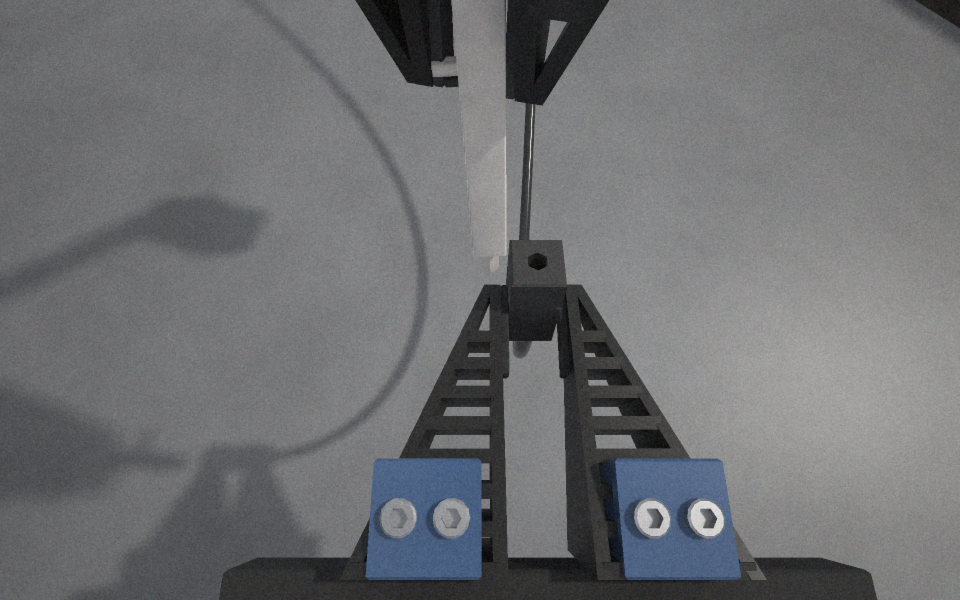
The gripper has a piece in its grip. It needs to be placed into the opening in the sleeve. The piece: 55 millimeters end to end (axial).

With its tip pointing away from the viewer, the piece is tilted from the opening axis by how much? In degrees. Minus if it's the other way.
-5.9
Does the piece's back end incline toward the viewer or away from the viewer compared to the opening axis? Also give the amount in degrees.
away, 5.9 deg
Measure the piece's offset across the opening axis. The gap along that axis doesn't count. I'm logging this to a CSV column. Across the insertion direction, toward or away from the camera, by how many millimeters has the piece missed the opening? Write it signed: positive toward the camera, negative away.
4
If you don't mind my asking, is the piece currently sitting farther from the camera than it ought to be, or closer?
closer
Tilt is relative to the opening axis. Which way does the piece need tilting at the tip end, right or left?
Left
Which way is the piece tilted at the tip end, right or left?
Right
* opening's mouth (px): [537, 261]
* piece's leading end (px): [490, 268]
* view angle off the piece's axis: 40.8 deg
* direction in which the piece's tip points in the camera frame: [0.04, 0.60, 0.80]
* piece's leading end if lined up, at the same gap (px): [538, 257]
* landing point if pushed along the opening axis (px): [490, 272]
